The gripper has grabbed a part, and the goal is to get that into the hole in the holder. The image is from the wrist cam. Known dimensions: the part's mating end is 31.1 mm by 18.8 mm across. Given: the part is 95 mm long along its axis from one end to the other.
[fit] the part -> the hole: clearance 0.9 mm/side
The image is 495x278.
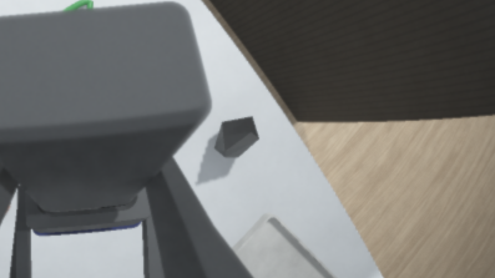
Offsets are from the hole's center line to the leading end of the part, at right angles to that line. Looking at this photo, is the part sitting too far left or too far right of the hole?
It's sitting too far left.

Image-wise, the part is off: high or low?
Low

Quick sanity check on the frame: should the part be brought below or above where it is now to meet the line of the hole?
Above

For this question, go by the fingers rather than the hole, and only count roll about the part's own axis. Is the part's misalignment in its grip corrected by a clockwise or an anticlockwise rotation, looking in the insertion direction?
Clockwise

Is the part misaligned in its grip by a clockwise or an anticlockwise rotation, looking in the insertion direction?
Anticlockwise
